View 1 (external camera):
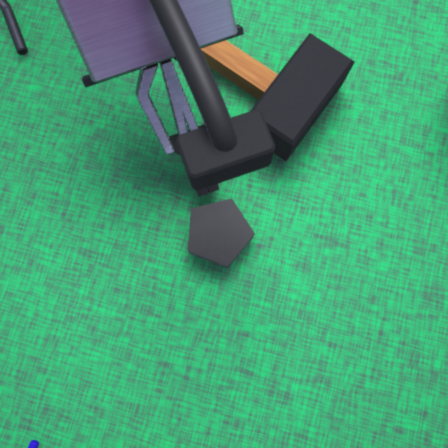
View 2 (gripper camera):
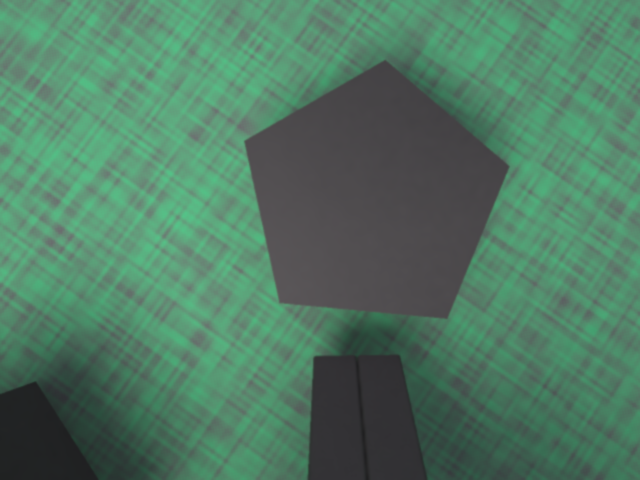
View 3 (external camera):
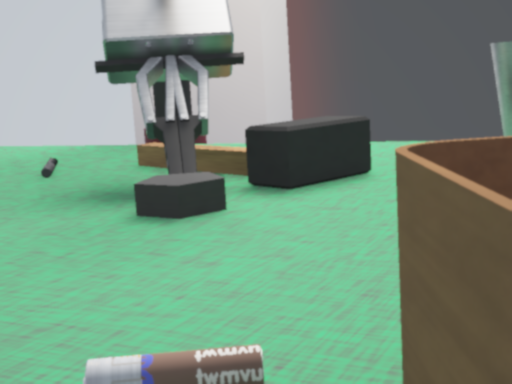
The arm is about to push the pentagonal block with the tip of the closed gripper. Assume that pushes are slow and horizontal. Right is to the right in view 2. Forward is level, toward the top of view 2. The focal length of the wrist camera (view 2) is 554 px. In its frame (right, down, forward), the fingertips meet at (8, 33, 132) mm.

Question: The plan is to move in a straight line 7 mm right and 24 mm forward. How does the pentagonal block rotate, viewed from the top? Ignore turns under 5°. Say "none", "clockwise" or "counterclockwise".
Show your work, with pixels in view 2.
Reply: The push goes from (355, 377) to (383, 275).
In view 2, it goes mostly up.
The center of mass is at (368, 203).
The push's line passes right of the center of mass.
Pushing up, right of the center of mass, turns it counterclockwise.
Answer: counterclockwise
